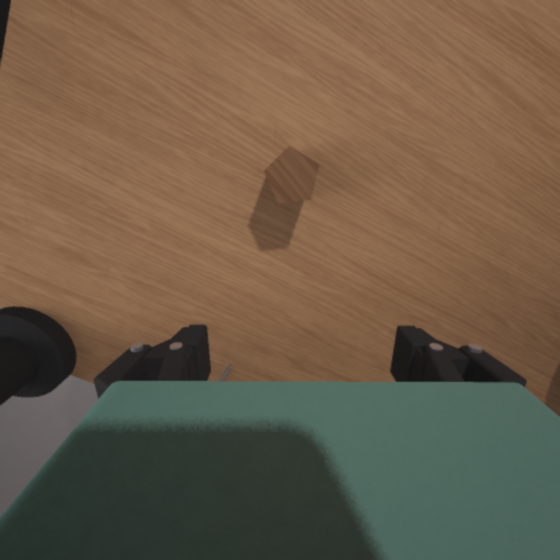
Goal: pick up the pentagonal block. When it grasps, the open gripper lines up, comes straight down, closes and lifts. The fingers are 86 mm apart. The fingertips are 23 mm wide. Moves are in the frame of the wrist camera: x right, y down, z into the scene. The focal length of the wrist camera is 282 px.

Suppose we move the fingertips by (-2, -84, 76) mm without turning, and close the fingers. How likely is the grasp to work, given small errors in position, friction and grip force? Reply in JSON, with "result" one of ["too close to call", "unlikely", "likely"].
{"result": "too close to call"}

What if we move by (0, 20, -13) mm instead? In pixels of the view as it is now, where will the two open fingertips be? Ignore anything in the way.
(201, 403) and (405, 404)

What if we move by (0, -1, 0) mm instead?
(210, 345) and (393, 346)
